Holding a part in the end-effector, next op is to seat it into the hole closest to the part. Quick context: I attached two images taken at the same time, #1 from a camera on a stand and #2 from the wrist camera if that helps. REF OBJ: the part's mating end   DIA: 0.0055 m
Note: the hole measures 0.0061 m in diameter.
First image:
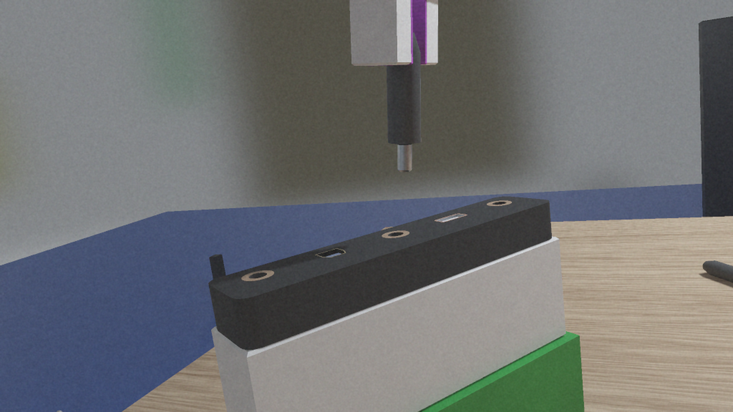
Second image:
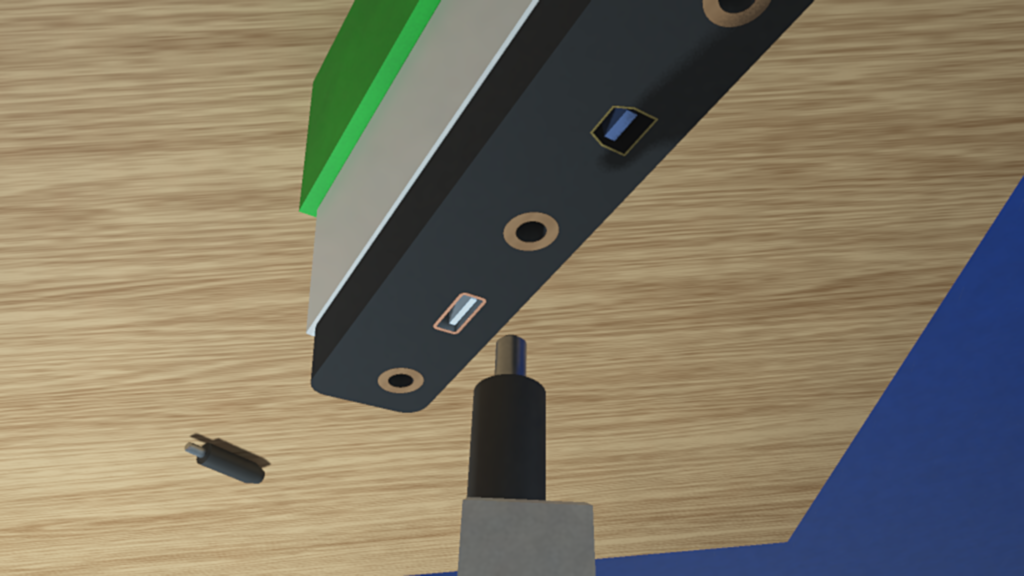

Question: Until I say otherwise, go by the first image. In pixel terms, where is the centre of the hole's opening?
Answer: [395, 234]
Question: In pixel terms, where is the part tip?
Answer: [404, 171]
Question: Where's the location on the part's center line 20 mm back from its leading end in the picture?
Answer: [404, 117]
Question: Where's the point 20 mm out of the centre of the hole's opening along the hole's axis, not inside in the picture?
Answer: [389, 183]
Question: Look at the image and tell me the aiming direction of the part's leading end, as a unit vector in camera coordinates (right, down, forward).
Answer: [0.03, 0.97, 0.23]
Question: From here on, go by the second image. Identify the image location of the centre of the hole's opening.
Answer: [531, 231]
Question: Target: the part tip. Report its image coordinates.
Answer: [511, 340]
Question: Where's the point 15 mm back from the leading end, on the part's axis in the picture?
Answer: [509, 414]
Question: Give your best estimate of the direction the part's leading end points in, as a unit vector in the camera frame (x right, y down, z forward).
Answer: [0.02, -0.78, 0.63]
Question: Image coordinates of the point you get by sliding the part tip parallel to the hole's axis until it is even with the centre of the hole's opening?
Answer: [501, 242]
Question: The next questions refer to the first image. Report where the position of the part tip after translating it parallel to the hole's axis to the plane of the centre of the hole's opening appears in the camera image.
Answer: [412, 232]
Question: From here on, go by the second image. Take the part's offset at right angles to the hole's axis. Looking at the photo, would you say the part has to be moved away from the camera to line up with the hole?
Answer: No
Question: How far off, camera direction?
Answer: 2.0 mm too far from the camera.
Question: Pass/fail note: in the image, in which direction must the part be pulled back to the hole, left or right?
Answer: Right
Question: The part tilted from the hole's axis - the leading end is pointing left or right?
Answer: Right
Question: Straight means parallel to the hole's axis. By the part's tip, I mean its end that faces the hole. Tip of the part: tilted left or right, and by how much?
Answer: Right by 6°
